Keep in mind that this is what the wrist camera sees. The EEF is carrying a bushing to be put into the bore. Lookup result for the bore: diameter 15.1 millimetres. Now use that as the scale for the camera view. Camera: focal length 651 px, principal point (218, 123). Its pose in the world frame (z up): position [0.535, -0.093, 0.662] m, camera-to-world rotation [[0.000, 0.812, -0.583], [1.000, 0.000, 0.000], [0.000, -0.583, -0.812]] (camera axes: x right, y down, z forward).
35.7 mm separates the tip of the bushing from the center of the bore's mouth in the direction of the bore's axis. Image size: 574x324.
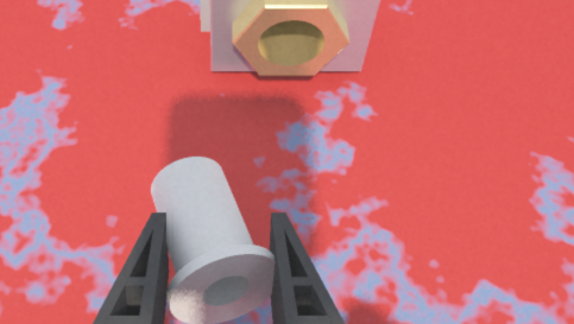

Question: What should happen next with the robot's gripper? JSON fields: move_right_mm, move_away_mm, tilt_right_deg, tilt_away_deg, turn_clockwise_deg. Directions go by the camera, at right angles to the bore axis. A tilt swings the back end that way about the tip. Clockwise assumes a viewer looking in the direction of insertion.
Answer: {"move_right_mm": 22.7, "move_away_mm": -0.6, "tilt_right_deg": -18, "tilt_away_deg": 10, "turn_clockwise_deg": 0}
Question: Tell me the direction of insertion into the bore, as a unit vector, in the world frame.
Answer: [-1.00, 0.00, 0.00]
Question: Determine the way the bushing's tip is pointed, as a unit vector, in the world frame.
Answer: [-0.94, -0.29, -0.18]
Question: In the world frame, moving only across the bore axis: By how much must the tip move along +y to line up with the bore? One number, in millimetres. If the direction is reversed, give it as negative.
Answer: 23
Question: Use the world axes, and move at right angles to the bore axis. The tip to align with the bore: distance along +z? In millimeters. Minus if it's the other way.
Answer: 2
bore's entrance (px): (291, 43)
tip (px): (187, 183)
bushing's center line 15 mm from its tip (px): (208, 243)
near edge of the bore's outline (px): (292, 20)
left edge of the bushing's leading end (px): (151, 193)
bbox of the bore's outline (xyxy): [258, 20, 324, 65]
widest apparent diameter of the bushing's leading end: 75 px
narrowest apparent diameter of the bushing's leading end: 48 px
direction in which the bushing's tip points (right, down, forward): [-0.29, -0.66, 0.70]
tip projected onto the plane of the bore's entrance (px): (191, 48)
